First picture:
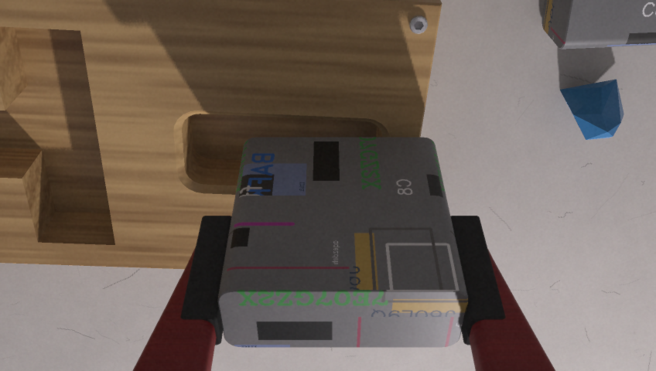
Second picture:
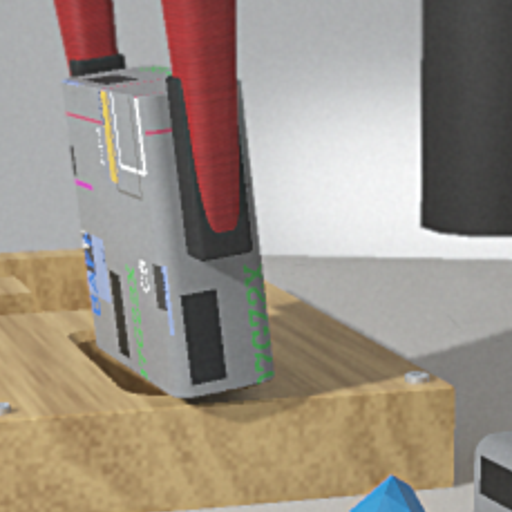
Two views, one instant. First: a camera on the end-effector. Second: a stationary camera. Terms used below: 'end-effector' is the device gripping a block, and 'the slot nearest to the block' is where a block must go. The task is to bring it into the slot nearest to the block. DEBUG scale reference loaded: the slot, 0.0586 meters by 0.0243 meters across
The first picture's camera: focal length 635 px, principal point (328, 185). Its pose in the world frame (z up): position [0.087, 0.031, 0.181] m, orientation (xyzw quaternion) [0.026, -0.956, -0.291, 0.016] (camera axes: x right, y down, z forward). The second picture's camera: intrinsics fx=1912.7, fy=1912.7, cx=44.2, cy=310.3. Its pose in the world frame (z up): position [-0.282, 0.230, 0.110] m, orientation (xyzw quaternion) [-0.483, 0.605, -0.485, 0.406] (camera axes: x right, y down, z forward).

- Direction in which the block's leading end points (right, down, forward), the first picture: [0.00, -0.65, 0.76]
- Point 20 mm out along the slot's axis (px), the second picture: (158, 262)
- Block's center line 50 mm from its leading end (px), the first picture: (342, 298)
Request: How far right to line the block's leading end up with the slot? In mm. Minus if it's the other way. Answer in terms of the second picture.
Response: -4.4
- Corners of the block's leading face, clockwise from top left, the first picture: (242, 136), (436, 136), (429, 191), (248, 191)
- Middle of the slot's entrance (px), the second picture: (159, 357)
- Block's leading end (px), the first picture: (339, 165)
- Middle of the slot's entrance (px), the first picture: (282, 157)
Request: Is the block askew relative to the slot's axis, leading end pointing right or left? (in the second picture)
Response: Right
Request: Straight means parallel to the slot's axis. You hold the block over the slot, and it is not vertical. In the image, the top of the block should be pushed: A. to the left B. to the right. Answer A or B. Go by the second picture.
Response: B
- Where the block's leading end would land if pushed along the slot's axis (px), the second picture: (181, 375)
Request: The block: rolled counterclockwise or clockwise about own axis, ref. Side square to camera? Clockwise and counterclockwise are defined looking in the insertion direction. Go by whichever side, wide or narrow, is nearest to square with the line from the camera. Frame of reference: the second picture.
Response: Counterclockwise
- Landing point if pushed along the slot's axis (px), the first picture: (338, 159)
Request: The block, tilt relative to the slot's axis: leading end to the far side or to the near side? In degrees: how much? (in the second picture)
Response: Far side, 1°
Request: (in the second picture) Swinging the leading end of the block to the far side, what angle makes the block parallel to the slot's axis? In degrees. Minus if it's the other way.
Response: -1
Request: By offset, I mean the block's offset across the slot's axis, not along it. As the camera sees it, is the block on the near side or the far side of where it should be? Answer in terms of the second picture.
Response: the near side
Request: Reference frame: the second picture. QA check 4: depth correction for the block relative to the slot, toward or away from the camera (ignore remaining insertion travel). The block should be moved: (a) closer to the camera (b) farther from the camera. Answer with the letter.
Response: b
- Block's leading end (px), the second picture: (181, 361)
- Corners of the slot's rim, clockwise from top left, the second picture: (71, 332), (177, 325), (259, 385), (137, 394)
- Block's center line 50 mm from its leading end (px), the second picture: (149, 112)
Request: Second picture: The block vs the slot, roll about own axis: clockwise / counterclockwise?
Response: Counterclockwise
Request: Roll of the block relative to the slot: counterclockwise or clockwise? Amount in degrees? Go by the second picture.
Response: Counterclockwise, 3°
